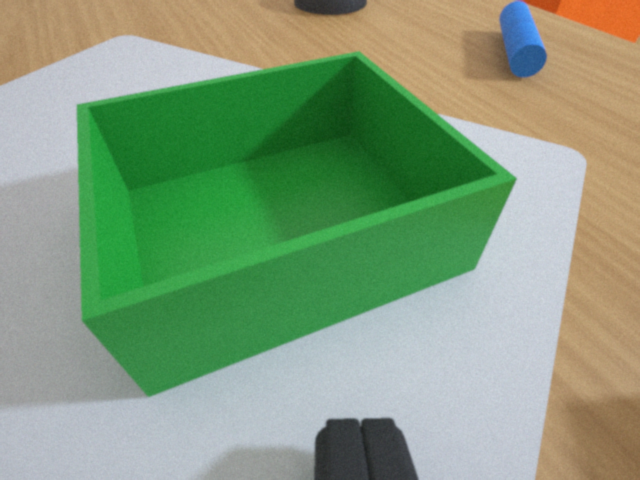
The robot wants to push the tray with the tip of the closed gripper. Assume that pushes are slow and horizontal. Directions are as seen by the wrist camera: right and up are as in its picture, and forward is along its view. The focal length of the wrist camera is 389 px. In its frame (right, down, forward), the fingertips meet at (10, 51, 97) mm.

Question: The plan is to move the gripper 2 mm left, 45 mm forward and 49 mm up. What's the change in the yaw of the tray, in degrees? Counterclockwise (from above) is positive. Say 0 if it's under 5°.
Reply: 10
